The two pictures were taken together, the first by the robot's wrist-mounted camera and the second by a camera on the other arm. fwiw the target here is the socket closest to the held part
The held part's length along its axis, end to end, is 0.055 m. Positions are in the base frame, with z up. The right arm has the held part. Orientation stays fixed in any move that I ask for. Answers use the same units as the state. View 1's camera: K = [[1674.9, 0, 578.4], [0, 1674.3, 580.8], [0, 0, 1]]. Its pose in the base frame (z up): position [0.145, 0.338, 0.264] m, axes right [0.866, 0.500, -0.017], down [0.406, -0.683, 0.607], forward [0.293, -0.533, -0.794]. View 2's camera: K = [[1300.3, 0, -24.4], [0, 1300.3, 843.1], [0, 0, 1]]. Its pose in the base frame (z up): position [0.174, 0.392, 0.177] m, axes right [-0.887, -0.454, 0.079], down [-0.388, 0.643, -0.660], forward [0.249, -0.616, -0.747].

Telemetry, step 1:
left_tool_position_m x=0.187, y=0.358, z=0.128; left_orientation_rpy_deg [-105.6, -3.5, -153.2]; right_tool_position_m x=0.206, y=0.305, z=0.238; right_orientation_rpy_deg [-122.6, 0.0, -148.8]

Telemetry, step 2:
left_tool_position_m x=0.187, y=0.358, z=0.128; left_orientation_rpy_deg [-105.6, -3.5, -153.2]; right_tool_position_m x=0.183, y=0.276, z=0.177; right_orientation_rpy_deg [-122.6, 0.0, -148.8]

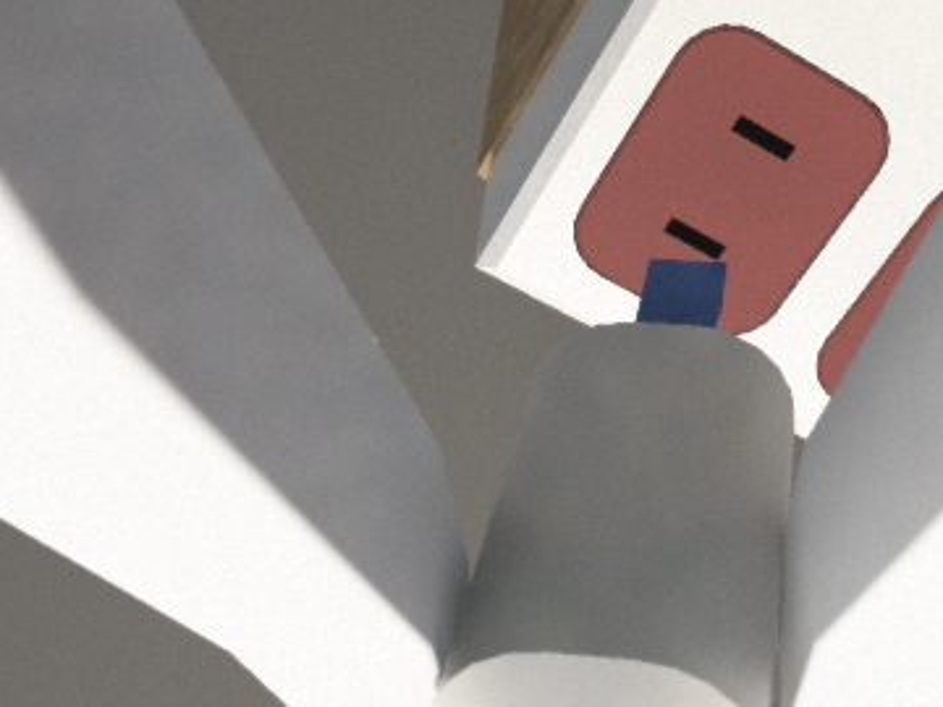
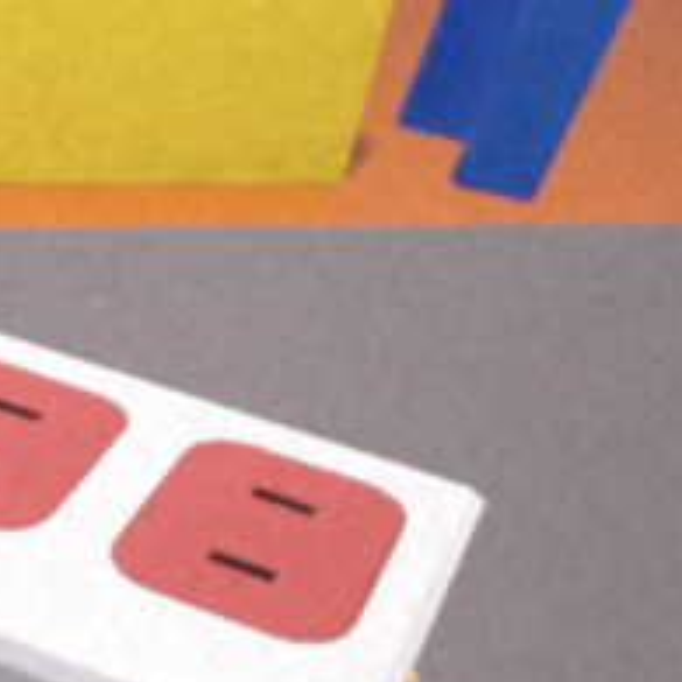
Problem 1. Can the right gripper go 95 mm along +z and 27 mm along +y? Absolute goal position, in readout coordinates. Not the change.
x=0.183, y=0.303, z=0.272
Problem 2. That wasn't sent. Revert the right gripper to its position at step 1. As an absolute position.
x=0.206, y=0.305, z=0.238
